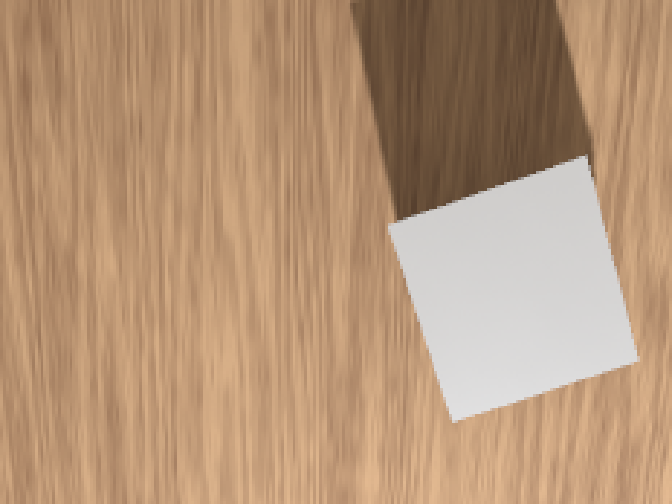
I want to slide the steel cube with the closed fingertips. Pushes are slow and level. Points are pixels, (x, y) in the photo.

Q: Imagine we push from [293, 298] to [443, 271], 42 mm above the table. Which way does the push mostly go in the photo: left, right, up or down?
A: right

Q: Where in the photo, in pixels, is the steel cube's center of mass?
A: [510, 294]

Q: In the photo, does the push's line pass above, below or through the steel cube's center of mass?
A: Above it

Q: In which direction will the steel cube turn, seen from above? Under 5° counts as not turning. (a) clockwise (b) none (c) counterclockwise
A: a
